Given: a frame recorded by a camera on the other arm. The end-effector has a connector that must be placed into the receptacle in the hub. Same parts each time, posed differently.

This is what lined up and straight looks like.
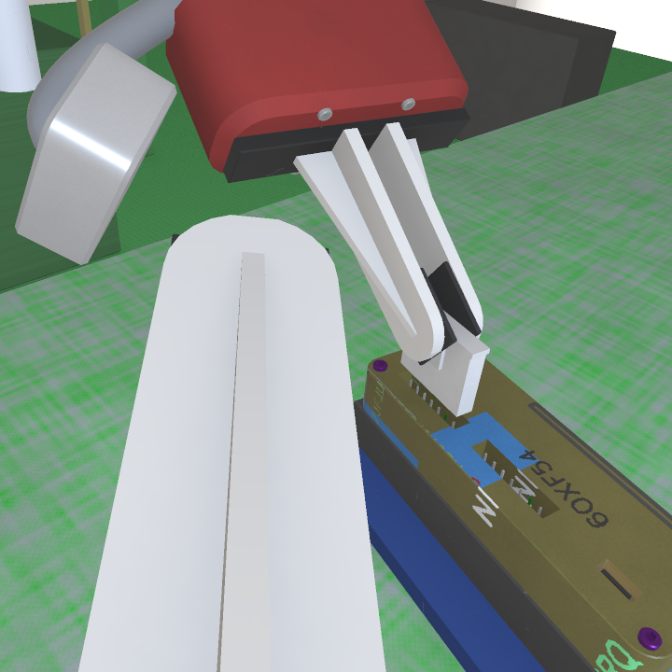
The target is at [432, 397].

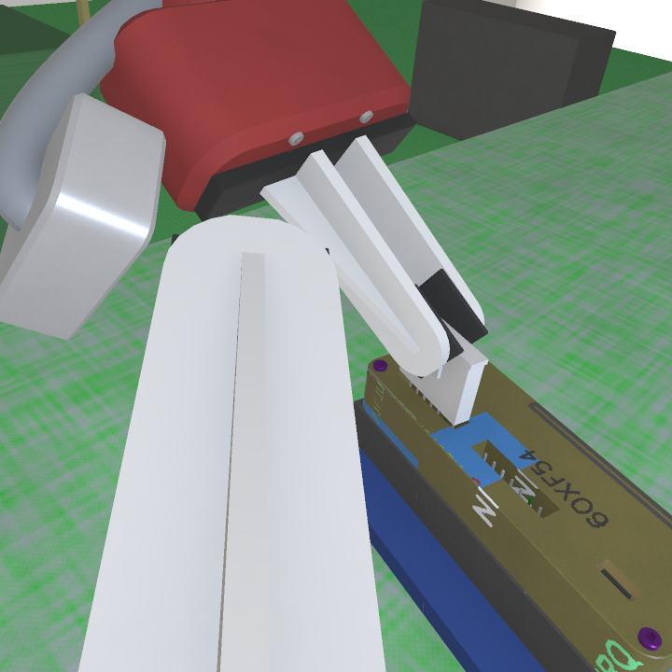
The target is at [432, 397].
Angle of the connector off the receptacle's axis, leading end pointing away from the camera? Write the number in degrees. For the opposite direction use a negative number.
+1
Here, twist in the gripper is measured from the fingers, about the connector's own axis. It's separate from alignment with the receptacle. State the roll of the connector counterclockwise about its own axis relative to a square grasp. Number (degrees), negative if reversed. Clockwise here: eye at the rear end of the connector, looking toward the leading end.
-17
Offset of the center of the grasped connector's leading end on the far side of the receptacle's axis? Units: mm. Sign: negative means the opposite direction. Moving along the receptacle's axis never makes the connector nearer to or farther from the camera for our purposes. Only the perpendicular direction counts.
-0.2
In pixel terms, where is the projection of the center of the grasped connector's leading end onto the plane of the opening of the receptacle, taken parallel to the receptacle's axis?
[432, 397]

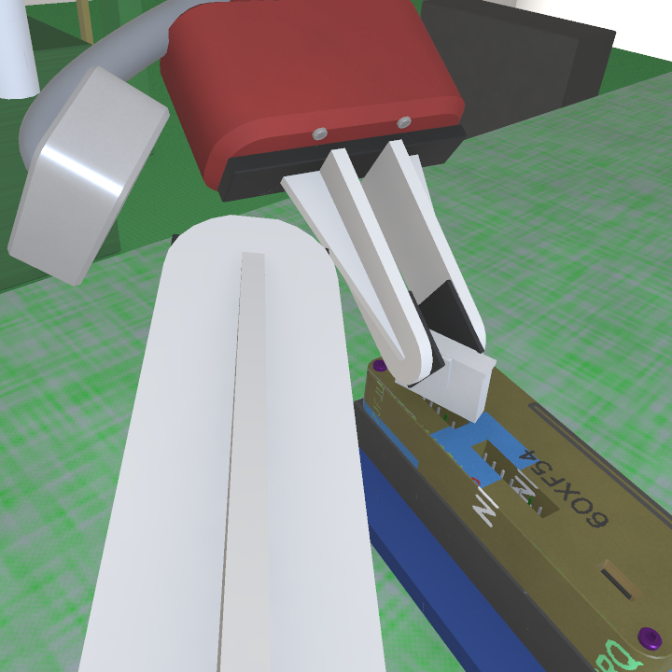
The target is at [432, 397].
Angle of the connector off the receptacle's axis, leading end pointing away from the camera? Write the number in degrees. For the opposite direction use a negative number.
+13
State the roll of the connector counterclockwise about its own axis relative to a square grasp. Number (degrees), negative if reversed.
+24
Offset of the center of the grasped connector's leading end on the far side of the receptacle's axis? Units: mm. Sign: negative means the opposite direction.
-0.3
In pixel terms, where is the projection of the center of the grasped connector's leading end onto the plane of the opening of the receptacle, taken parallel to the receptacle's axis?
[437, 399]

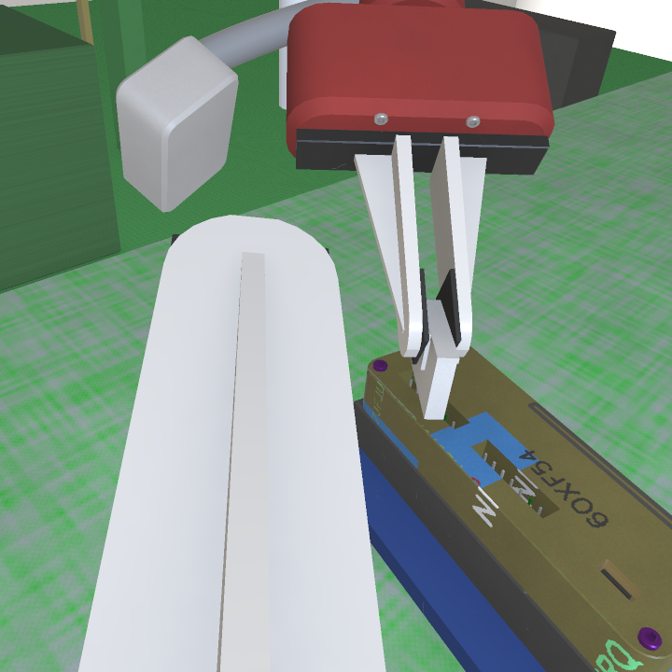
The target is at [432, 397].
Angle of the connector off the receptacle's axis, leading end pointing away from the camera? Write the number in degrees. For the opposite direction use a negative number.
0
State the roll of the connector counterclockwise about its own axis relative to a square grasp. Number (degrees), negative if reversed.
0
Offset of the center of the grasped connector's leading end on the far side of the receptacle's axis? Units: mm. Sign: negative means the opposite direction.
+2.6
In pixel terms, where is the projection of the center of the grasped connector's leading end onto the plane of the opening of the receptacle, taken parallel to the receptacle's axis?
[425, 391]

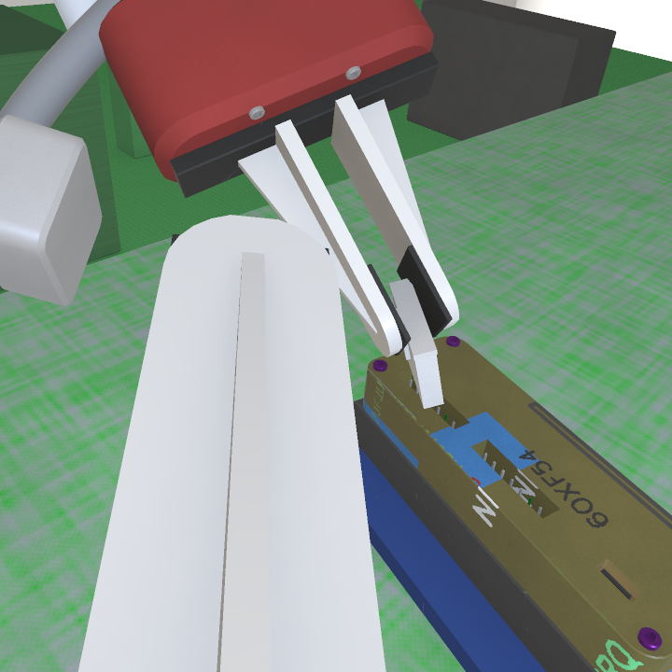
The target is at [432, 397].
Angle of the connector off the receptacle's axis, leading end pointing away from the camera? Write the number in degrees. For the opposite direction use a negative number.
+14
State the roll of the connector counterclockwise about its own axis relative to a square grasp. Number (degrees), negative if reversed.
-15
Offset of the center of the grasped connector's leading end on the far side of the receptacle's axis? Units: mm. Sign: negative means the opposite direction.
-4.4
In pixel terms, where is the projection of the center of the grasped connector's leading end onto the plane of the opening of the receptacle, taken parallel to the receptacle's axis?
[415, 402]

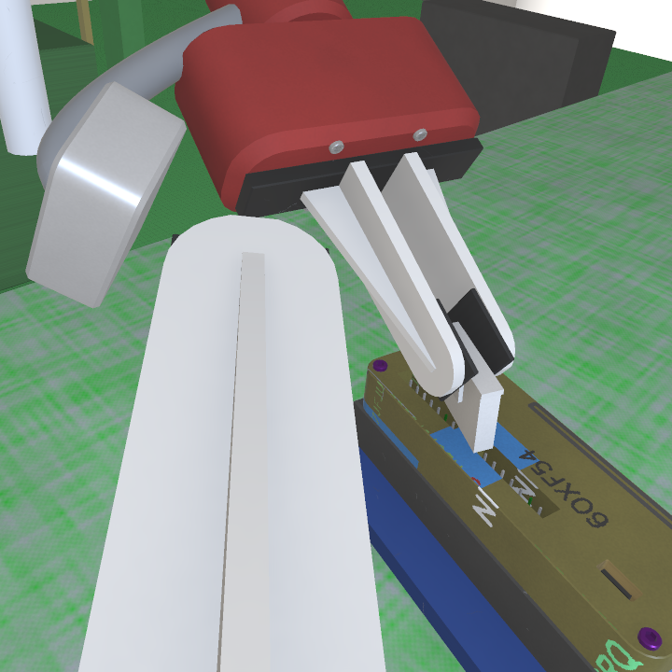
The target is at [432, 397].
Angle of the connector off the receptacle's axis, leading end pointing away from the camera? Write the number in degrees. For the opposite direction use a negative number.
+5
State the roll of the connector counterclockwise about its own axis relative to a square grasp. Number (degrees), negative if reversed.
-16
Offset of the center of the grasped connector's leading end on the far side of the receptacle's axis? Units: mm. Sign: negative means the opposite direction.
-10.1
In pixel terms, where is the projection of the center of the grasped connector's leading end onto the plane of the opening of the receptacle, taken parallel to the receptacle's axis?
[460, 423]
